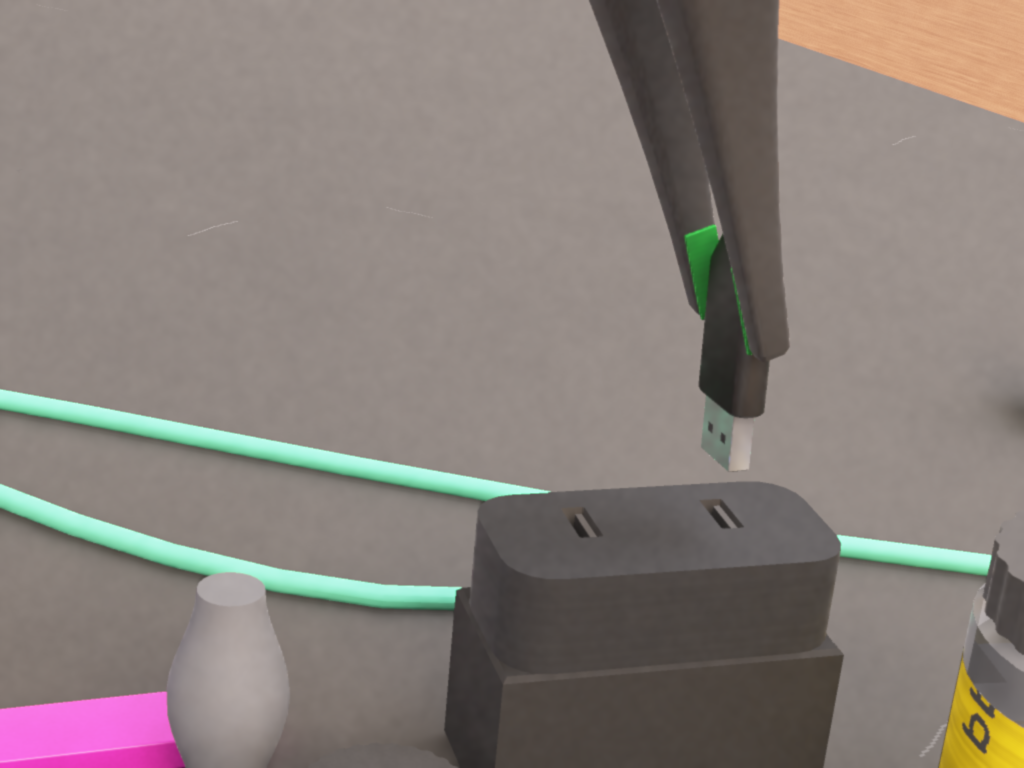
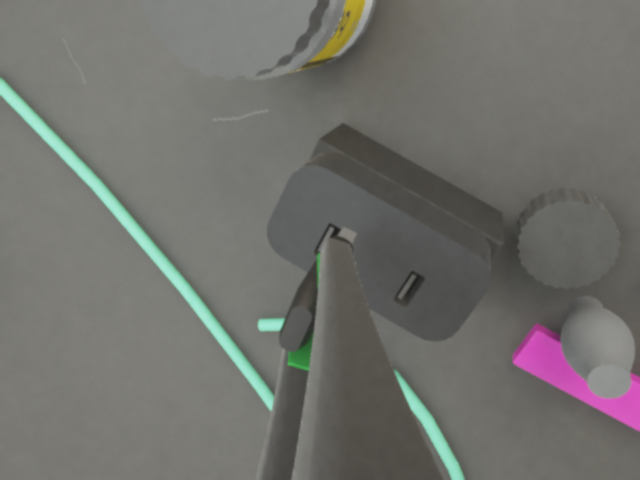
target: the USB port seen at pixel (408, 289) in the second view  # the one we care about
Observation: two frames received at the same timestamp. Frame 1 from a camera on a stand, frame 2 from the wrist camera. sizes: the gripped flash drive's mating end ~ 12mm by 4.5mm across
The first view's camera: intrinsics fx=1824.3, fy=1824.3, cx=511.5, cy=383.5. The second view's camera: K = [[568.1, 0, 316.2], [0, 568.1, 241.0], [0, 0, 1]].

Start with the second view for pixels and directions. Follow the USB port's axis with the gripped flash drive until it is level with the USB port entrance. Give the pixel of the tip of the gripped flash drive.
[355, 227]
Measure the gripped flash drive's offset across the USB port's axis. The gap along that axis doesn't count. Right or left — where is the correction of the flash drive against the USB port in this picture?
Right
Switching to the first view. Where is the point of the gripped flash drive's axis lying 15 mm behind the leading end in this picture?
[732, 386]
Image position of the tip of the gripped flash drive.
[724, 459]
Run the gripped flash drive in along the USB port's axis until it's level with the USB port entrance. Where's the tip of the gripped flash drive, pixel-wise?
[713, 536]
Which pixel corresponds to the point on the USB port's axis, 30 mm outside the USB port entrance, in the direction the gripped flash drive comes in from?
[597, 381]
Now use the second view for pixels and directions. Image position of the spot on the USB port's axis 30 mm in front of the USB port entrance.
[394, 337]
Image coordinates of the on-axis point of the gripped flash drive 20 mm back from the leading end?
[324, 278]
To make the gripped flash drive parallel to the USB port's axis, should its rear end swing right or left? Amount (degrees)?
1° left
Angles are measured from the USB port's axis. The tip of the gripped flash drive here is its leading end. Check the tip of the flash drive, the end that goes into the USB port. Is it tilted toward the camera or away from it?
Toward the camera
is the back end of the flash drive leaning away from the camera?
yes
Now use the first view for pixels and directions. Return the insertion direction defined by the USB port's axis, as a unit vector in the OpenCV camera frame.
[-0.08, 0.91, 0.40]
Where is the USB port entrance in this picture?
[581, 522]
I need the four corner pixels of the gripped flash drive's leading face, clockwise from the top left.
[700, 447], [720, 445], [749, 470], [728, 472]
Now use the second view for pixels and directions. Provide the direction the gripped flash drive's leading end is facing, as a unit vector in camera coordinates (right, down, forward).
[0.27, -0.39, 0.88]
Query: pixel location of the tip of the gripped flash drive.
[342, 247]
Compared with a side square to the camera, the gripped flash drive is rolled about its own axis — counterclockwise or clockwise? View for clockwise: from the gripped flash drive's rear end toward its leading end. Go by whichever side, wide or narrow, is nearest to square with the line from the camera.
counterclockwise
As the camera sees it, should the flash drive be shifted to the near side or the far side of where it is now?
the far side
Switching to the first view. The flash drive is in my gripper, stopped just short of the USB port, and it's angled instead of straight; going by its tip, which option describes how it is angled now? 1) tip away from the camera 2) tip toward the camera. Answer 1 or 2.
2
